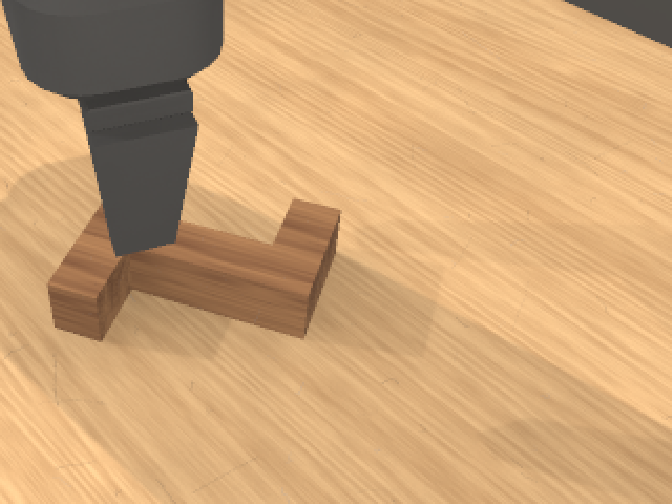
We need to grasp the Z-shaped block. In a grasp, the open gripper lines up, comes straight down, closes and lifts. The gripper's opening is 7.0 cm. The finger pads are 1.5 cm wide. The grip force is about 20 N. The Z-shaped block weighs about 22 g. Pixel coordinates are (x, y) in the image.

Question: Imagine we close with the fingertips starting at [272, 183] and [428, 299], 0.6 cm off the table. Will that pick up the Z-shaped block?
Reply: No.
